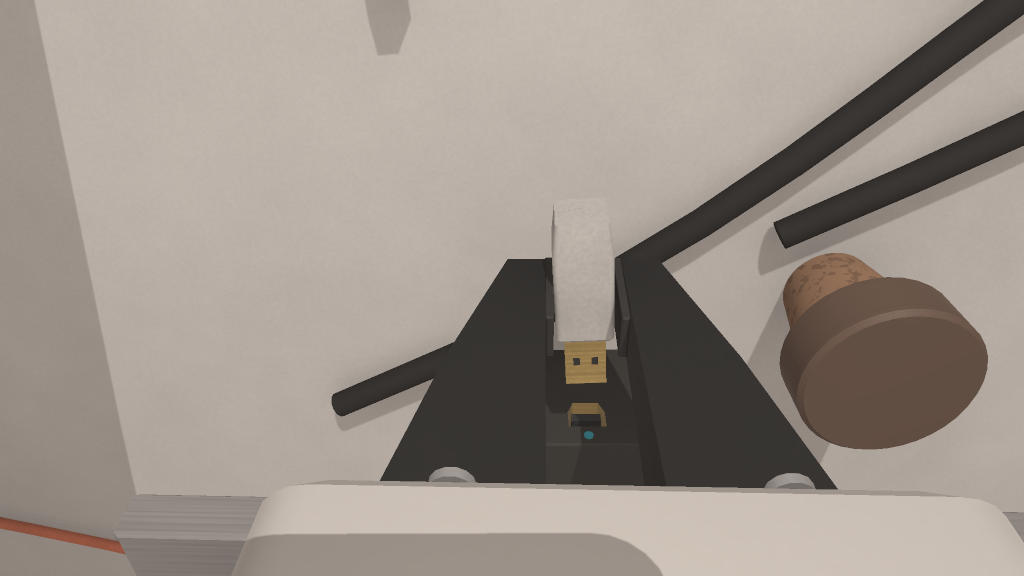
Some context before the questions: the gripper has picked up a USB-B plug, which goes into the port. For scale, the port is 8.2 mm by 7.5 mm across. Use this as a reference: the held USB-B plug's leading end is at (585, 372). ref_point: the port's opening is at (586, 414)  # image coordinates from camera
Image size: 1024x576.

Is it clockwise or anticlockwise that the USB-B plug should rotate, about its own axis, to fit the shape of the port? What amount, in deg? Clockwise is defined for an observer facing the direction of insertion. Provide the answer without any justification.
Anticlockwise, 1.4°
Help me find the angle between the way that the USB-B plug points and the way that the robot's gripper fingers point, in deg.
92.0°
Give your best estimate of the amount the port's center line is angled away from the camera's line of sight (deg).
47.3°
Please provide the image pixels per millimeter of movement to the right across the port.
4.5
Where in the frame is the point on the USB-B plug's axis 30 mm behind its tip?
(581, 242)
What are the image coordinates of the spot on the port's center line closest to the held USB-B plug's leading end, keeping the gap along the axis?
(589, 359)
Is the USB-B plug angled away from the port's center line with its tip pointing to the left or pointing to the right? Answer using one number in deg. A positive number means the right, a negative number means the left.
3.5
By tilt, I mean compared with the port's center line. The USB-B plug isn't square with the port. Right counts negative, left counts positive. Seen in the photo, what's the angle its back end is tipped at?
3.5°
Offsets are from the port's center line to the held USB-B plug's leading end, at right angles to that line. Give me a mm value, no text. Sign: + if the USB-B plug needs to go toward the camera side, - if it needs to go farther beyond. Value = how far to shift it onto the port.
-4.5
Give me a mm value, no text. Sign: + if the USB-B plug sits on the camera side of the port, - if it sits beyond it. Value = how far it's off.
4.5
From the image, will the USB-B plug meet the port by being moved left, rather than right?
No
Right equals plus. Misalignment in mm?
-0.7 mm
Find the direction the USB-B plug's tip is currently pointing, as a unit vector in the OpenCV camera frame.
[0.07, 0.85, 0.52]
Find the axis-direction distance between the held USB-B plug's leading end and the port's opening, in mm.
15.6 mm
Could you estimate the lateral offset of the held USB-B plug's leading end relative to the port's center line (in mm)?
4.6 mm
